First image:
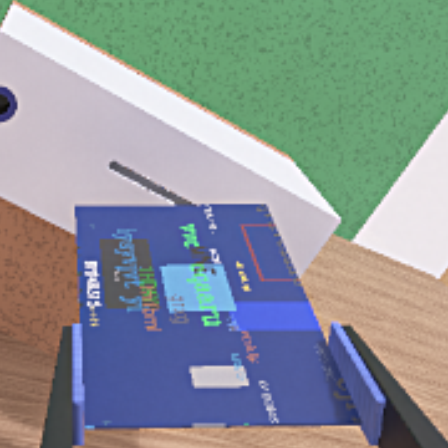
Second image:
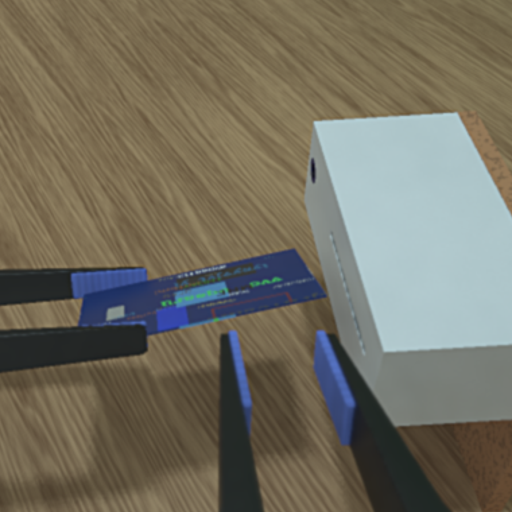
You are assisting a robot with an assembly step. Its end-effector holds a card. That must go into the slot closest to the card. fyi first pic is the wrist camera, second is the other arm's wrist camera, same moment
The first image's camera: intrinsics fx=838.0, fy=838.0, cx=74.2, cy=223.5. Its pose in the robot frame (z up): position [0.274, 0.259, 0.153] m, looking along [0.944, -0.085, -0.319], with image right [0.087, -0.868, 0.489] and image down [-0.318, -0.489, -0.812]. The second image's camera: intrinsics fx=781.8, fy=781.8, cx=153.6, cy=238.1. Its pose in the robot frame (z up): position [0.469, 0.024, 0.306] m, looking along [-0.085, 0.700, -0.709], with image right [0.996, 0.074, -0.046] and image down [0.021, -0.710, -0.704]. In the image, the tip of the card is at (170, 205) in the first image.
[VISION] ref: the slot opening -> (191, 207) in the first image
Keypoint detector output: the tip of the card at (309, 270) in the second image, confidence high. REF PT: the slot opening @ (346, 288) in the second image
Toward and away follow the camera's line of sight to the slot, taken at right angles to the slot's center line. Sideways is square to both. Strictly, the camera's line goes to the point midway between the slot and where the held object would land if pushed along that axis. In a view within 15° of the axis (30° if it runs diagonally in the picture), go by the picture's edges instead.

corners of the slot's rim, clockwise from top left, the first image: (112, 160), (271, 246), (266, 252), (107, 168)
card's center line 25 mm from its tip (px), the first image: (182, 254)
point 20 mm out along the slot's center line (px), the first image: (201, 233)
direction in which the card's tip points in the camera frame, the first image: [-0.02, -0.52, 0.86]
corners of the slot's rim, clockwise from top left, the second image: (331, 230), (365, 349), (363, 354), (330, 235)
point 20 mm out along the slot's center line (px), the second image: (290, 291)
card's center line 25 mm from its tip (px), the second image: (242, 285)
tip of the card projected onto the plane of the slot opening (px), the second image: (341, 268)
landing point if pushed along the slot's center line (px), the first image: (166, 192)

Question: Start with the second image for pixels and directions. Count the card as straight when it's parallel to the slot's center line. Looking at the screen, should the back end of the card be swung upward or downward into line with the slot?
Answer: upward

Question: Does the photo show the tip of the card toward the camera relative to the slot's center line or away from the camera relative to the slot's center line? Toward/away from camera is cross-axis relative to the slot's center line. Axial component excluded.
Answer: away

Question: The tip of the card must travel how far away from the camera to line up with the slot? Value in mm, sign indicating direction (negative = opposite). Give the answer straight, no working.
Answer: -5.6

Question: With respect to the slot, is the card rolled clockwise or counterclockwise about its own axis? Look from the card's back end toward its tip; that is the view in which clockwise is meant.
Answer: counterclockwise

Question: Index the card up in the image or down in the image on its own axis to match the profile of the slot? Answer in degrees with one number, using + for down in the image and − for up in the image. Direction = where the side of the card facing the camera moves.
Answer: 29

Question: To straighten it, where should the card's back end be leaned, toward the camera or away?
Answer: It should be leaned toward the camera.

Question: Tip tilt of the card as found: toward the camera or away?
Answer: As found, the tip is tilted 3° toward the camera.

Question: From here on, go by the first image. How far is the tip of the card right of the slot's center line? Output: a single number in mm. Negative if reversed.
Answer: -5.4

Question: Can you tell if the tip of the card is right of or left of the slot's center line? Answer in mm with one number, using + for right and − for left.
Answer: -5.4
